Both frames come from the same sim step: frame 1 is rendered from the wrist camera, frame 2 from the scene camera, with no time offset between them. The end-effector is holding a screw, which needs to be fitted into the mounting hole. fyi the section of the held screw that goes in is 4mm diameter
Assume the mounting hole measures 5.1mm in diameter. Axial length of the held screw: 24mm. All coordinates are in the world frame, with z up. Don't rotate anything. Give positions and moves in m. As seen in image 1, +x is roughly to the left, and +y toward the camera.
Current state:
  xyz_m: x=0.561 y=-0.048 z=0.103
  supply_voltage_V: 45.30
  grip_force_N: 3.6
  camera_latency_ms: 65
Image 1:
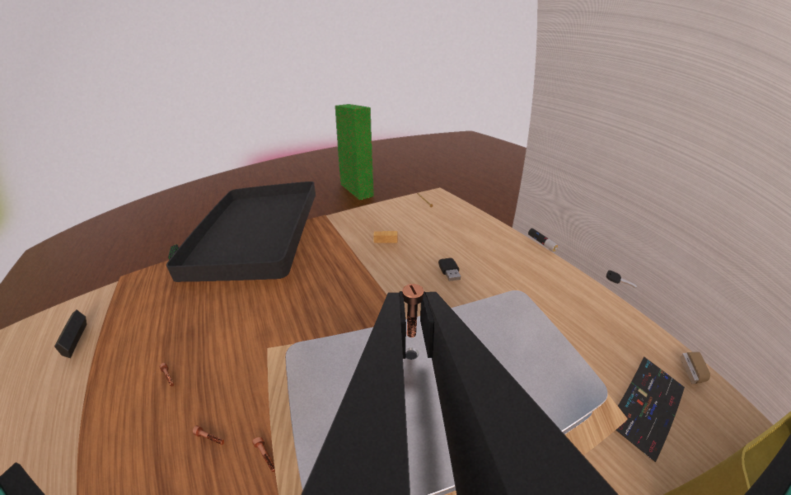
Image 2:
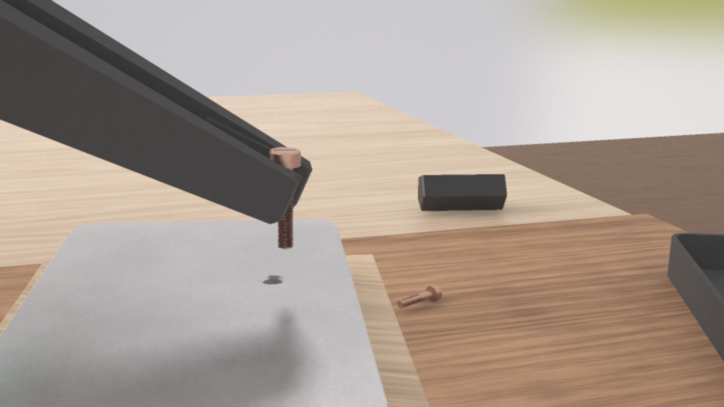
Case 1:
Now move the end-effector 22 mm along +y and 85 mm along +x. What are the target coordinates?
x=0.646 y=-0.026 z=0.103
